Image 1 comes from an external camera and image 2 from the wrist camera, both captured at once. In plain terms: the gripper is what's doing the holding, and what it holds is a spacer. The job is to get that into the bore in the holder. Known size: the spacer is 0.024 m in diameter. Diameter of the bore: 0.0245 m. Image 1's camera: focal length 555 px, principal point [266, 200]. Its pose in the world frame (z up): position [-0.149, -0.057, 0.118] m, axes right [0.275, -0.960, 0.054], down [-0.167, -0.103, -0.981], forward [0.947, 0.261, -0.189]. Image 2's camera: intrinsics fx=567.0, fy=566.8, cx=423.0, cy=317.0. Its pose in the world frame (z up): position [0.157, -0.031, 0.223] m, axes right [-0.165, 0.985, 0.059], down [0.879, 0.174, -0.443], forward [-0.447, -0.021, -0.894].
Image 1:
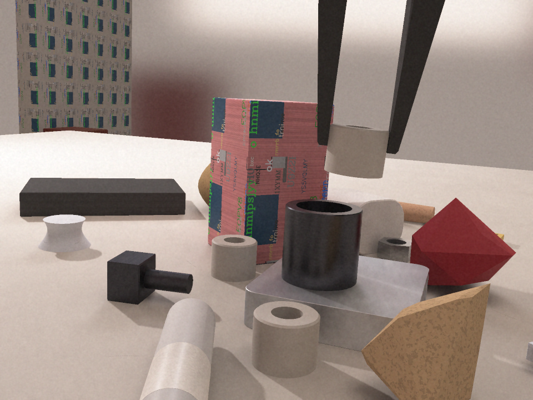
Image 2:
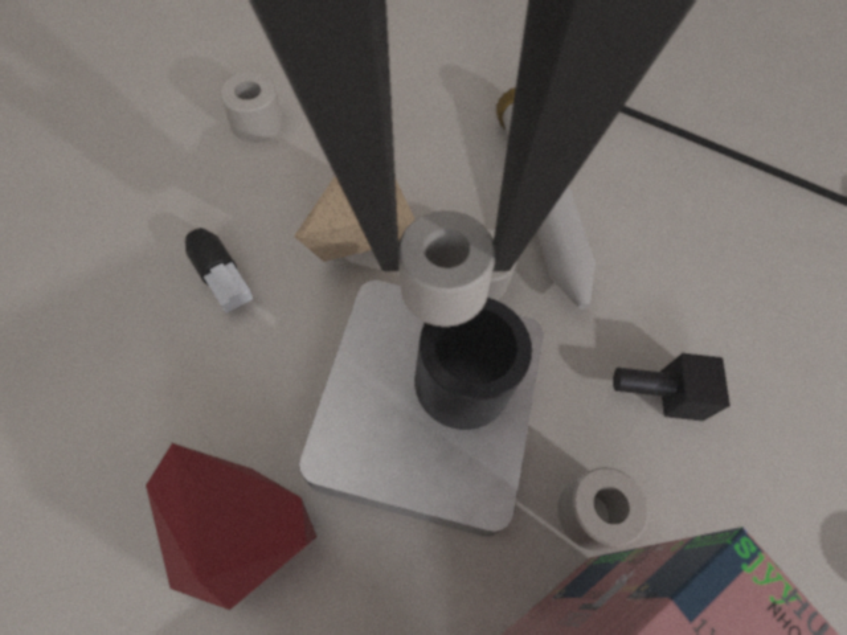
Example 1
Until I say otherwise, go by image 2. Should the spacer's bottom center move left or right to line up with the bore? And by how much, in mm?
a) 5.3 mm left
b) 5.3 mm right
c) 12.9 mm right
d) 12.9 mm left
c

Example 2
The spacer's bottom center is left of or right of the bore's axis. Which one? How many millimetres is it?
Left, 12.9 mm

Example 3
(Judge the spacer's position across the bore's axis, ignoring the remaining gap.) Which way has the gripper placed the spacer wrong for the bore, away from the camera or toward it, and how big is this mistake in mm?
Away from the camera, 6.5 mm.

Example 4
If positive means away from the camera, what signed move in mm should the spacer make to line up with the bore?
-6.5 mm
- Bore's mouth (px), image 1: [324, 206]
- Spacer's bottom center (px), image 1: [353, 172]
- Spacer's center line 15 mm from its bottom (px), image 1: [358, 136]
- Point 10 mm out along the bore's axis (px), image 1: [325, 183]
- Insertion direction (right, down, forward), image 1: [-0.05, 0.98, 0.19]
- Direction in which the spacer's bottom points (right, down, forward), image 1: [-0.11, 0.97, 0.20]
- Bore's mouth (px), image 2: [476, 344]
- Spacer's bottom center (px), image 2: [444, 286]
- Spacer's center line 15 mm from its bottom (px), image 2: [446, 256]
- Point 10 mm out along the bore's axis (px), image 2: [481, 330]
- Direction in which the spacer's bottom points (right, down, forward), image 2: [0.00, 0.45, 0.89]
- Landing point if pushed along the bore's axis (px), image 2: [439, 314]
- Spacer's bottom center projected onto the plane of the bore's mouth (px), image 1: [349, 212]
